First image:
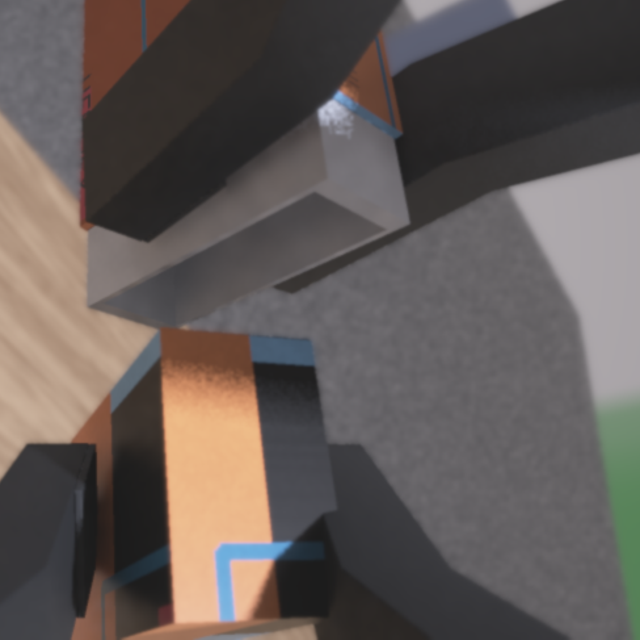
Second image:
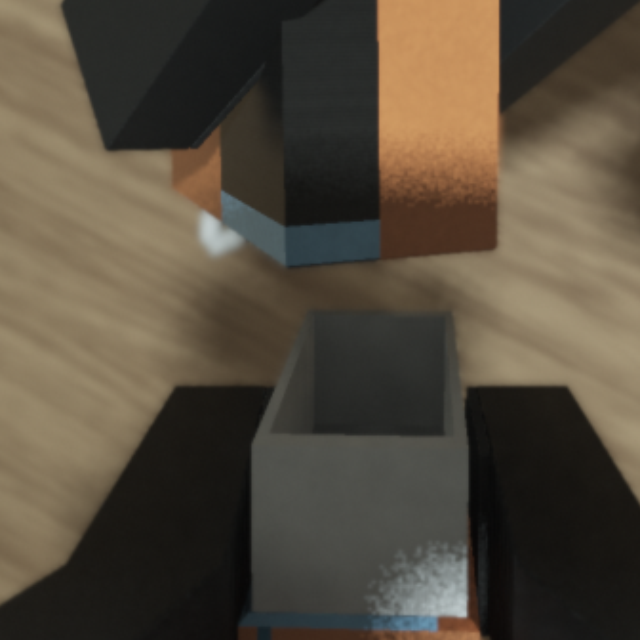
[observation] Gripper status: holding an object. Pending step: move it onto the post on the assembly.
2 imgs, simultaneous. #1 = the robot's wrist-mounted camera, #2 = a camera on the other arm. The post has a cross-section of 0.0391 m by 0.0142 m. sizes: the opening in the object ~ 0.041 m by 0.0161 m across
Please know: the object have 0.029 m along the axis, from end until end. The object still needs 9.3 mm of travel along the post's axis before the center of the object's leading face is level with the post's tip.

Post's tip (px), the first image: x=234, y=269
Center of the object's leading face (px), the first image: x=174, y=395
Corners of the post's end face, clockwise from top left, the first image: x=86, y=307, x=327, y=178, x=410, y=223, x=168, y=333
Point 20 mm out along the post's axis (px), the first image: x=247, y=437
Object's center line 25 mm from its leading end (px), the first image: x=187, y=600
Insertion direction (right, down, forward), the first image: [-0.04, -0.88, 0.47]
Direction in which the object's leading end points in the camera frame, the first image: [-0.06, -0.88, 0.48]
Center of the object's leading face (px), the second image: x=311, y=216
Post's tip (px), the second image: x=372, y=364
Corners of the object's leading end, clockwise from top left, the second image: x=171, y=191, x=328, y=181, x=498, y=251, x=285, y=270
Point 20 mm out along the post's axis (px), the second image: x=372, y=119
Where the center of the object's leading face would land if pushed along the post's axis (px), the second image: x=311, y=311
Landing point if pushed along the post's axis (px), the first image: x=172, y=329
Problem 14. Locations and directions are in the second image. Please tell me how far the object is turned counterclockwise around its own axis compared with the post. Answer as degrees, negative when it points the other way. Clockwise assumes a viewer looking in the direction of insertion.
23
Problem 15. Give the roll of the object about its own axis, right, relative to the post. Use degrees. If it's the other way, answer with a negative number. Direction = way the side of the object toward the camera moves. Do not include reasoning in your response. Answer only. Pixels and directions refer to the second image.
23
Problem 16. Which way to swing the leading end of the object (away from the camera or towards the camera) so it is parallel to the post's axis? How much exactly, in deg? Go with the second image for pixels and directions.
Towards, 1°
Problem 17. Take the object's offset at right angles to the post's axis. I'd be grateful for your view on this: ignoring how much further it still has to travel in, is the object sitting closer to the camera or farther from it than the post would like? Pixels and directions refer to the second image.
farther
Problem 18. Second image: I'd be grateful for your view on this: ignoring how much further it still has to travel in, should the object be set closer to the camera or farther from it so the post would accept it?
closer
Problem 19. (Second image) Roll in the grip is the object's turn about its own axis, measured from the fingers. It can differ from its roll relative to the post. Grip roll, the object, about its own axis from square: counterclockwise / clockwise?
Clockwise
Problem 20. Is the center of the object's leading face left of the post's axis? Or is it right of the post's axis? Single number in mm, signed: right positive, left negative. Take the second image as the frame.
-5
